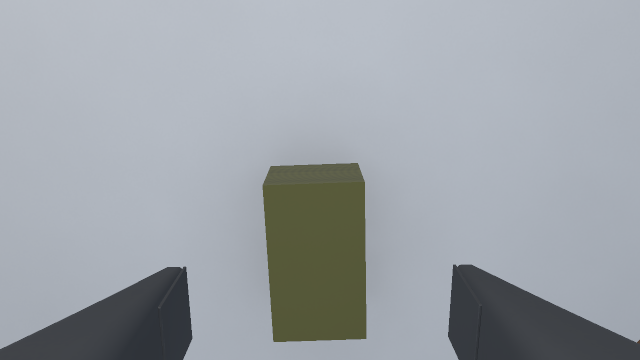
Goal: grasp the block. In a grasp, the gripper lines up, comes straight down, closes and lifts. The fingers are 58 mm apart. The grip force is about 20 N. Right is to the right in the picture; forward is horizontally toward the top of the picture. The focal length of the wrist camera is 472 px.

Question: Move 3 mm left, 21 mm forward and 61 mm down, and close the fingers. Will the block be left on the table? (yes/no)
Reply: no
